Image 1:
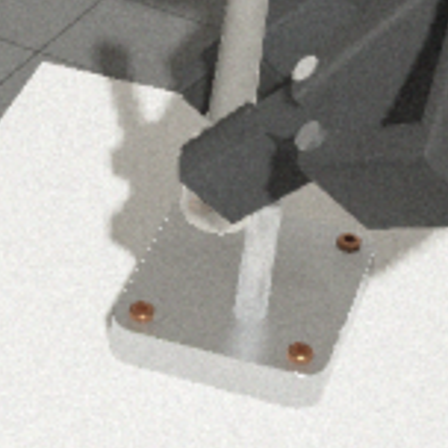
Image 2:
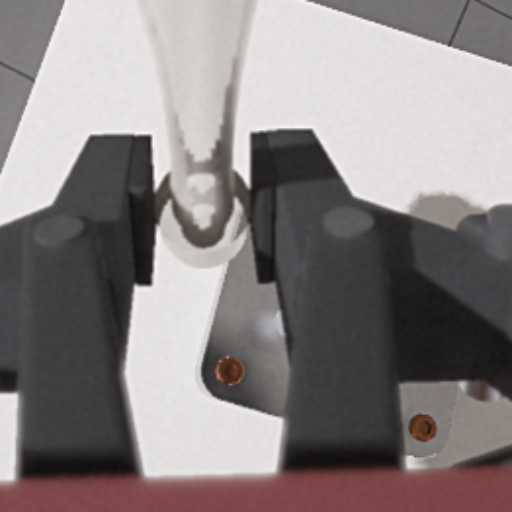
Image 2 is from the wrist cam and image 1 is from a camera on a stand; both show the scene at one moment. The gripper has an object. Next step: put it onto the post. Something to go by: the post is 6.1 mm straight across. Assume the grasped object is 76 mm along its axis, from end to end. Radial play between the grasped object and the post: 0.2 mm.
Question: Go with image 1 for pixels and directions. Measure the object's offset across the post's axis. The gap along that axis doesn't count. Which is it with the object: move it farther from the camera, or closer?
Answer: Move it farther from the camera, 23 mm.
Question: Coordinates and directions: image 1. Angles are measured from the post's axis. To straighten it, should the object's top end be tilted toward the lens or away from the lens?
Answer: Away from the lens, 8 degrees.
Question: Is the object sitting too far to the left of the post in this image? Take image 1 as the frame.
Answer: Yes
